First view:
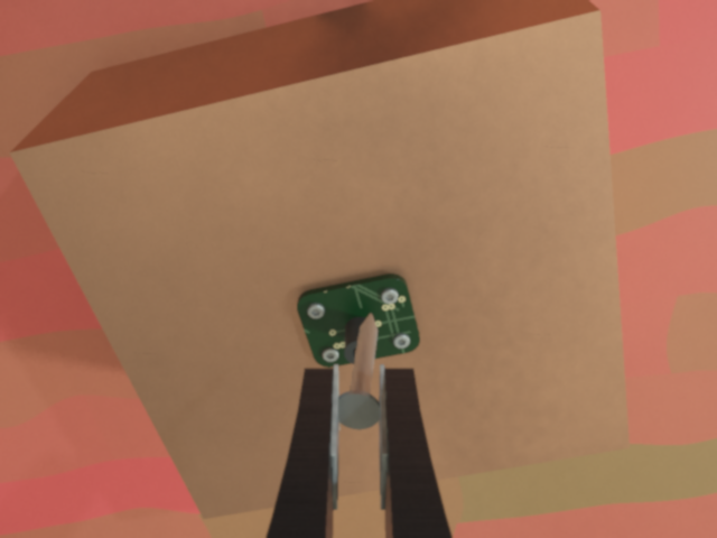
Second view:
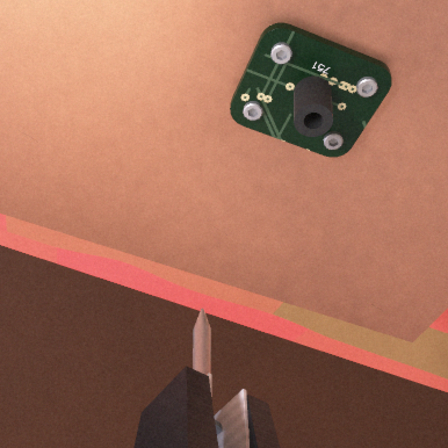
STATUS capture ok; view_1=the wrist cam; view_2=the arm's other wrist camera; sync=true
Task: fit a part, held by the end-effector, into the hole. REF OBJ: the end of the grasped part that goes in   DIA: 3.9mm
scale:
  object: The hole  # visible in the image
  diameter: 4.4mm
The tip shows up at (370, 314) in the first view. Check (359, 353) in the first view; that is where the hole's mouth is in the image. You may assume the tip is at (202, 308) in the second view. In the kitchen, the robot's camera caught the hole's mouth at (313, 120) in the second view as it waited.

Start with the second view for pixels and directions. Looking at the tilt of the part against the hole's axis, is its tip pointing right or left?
left
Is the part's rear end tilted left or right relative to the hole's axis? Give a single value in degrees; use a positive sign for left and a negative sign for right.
-4
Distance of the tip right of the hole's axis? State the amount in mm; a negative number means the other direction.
-22.9
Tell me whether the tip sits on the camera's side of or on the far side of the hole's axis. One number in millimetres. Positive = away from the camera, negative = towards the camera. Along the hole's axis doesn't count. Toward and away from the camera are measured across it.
28.8
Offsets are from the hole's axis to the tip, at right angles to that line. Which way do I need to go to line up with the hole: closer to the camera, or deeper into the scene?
Closer to the camera.
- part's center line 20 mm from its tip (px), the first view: (362, 373)
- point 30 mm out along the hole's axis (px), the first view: (359, 428)
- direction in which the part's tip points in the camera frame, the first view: [0.09, -0.53, 0.84]
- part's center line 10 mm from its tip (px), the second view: (202, 345)
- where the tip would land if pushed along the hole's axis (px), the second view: (213, 212)
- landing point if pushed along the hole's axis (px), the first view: (369, 239)
